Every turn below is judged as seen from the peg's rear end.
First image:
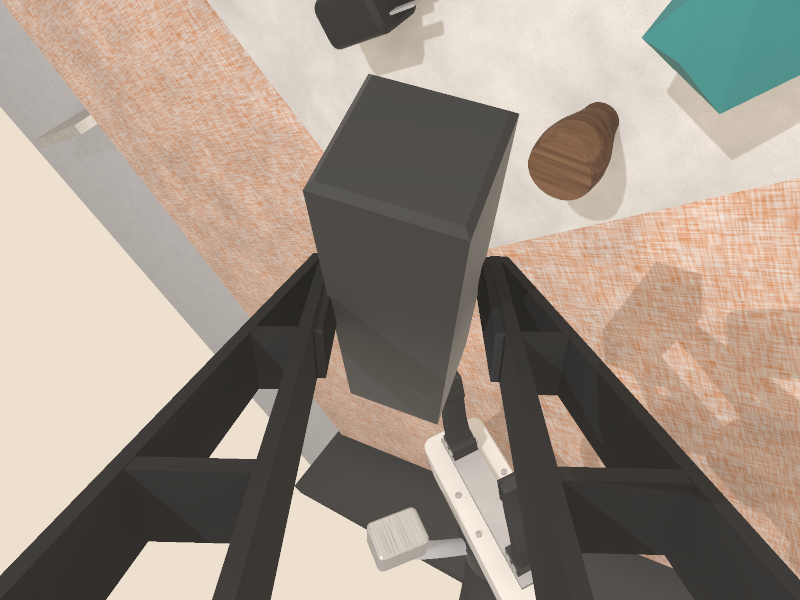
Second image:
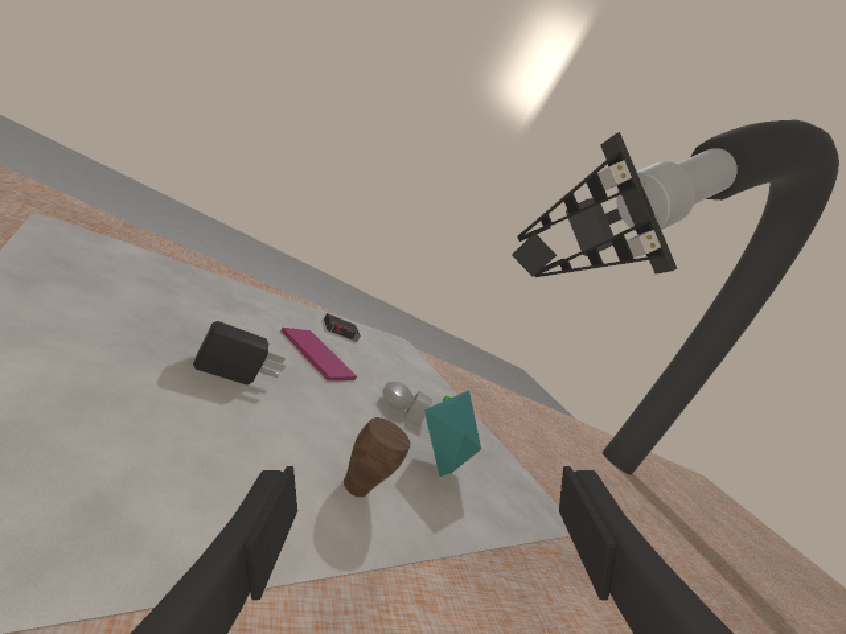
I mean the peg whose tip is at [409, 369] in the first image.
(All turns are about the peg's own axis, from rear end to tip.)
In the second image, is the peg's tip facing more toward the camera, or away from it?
Toward

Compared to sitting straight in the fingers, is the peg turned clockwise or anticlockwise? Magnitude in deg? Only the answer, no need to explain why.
Clockwise, 19°

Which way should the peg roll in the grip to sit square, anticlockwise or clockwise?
Anticlockwise

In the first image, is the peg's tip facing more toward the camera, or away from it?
Away
